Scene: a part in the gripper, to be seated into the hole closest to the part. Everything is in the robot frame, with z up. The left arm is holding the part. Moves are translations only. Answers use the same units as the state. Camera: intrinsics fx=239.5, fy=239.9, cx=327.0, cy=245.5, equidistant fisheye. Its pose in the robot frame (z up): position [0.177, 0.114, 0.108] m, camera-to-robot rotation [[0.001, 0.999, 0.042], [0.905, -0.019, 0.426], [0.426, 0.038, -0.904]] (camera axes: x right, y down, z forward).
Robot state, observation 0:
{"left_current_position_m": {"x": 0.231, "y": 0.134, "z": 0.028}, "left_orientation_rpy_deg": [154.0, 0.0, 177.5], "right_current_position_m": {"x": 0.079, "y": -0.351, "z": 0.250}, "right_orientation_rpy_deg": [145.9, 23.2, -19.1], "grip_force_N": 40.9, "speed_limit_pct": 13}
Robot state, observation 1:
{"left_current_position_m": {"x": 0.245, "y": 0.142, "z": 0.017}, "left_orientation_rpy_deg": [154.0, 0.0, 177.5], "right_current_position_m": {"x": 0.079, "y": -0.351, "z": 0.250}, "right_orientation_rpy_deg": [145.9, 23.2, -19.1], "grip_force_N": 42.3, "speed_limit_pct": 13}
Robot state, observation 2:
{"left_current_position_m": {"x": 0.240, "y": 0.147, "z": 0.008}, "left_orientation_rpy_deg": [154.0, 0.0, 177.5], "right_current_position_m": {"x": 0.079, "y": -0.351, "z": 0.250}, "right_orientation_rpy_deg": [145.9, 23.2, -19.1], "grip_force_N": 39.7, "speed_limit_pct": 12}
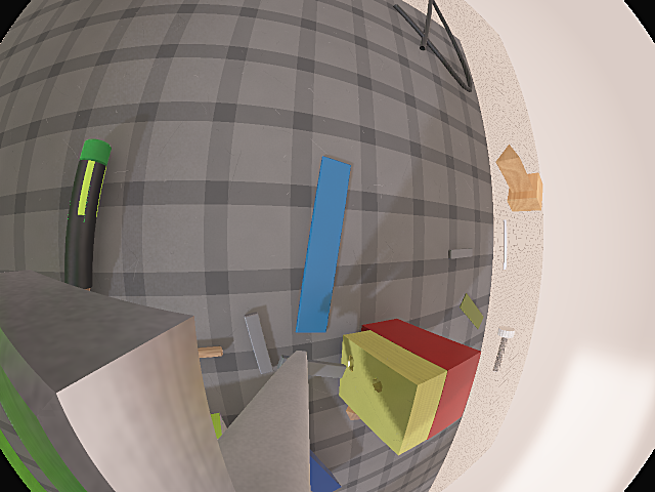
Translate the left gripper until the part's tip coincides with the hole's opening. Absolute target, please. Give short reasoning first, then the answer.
Now at {"x": 0.240, "y": 0.147, "z": 0.008}
Move by {"x": -0.002, "y": 0.006, "z": -0.003}
x: 0.240 - 0.002 = 0.238
y: 0.147 + 0.006 = 0.153
z: 0.008 - 0.003 = 0.005
=> {"x": 0.238, "y": 0.153, "z": 0.005}
